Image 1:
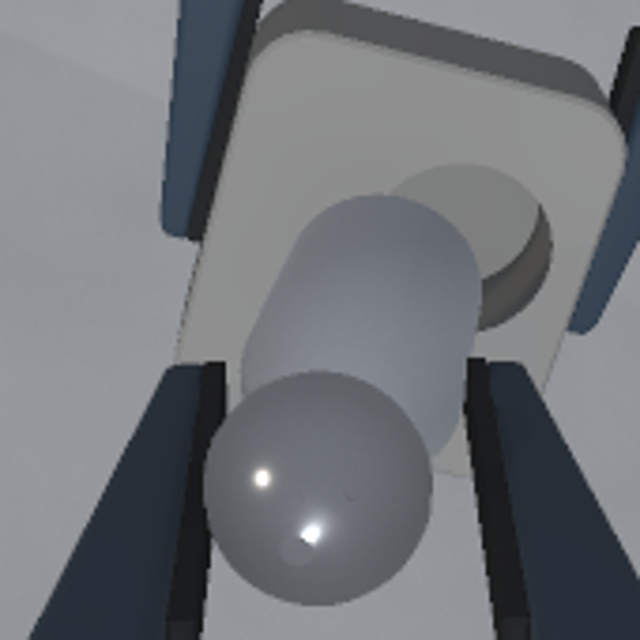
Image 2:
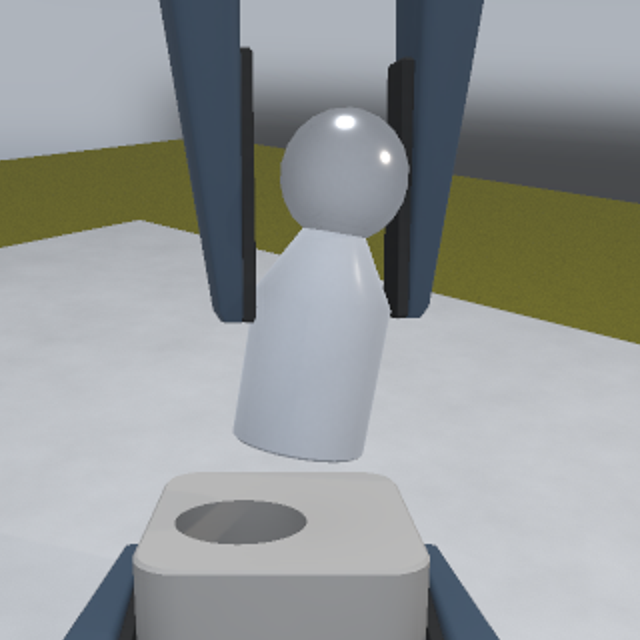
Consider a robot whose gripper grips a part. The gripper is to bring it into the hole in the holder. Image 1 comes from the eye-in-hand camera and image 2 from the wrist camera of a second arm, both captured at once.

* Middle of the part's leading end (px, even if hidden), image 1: x=383, y=285
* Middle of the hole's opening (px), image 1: x=458, y=250
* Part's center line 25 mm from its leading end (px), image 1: x=349, y=390
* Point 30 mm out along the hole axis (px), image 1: x=480, y=374
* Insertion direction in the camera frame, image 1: [0.00, -0.38, 0.93]
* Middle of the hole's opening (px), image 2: x=241, y=520
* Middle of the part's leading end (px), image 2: x=297, y=443
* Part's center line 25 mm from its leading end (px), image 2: x=323, y=292
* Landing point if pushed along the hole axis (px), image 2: x=297, y=519
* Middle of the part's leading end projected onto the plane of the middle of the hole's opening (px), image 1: x=380, y=236
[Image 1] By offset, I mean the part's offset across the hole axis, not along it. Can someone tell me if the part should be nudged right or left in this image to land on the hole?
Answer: It should be nudged right.
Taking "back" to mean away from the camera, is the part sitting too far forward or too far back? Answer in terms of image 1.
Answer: too far forward
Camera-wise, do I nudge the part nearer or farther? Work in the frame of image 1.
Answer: farther
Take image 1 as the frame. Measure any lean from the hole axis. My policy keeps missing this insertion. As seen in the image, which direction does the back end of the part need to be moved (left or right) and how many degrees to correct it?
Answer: Right, 9 degrees
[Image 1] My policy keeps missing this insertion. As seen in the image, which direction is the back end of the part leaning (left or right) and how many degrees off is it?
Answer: Left, 9 degrees
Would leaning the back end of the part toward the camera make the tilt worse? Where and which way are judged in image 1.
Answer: Yes
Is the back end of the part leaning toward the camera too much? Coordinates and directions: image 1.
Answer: Yes
